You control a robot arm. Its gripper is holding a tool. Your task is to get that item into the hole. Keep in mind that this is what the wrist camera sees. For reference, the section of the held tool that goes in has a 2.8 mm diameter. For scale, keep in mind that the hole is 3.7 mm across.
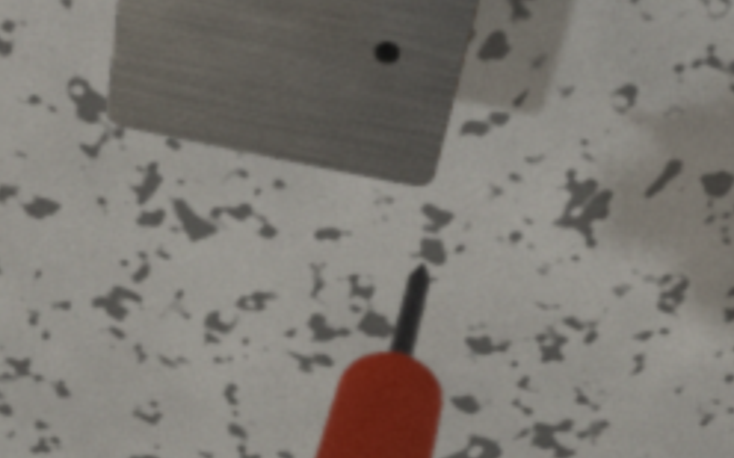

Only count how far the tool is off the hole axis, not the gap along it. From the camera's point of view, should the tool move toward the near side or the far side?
Toward the near side.
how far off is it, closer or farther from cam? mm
farther, 10.3 mm
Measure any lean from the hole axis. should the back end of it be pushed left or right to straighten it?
right
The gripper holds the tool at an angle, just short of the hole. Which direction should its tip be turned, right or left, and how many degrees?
Left, 4 degrees
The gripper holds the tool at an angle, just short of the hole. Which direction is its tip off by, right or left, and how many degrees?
Right, 4 degrees
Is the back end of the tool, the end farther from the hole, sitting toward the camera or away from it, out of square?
Toward the camera
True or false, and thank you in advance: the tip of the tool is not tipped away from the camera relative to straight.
False
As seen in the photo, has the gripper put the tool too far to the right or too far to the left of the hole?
It has put it too far to the right.
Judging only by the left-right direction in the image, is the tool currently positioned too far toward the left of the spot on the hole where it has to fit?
No
